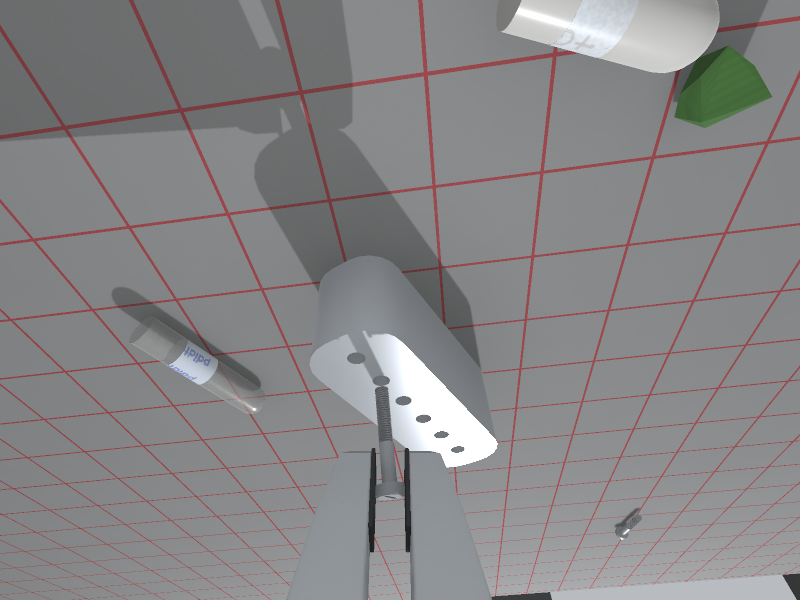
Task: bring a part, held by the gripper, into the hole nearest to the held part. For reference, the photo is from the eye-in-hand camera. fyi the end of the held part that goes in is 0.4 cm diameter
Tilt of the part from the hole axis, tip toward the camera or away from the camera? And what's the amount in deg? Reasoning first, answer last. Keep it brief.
If it were straight, the part would be seen about 55° from end-on
It's seen about 67° from end-on
Its rear end leans 67 - 55 = 12° away from the camera, so its tip points toward the camera
Final answer: 12° toward

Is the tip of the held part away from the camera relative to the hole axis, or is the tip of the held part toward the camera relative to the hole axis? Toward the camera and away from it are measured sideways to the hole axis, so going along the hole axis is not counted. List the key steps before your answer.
Tip at (381, 388), hole at (381, 380)
Gap along the axis ≈ 1.7 mm
Pushed straight in, it lands at (381, 383)
Its miss has a component of 3.1 px away from the camera
Scale that way ≈ 2.06 px/mm
Offset = 3.1 / 2.06 = 1.5 mm
Final answer: Away

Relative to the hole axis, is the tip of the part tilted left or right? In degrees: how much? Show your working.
Tip at (381, 388)
20 mm back along its center line: (387, 460)
If it were straight, that would be at (382, 454)
The difference has a component of 4.8 px right
At about 3.88 px/mm, that's 4.8 / 3.88 = 1.2 mm
Its rear end leans asin(1.2 / 20) = 3° that way, so its tip points left
Final answer: 3° left
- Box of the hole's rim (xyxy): [372, 375, 389, 385]
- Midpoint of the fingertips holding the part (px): (390, 462)
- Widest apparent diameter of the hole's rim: 17 px
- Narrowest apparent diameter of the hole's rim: 10 px
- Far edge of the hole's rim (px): (381, 385)
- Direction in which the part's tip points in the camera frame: [-0.09, -0.82, 0.57]
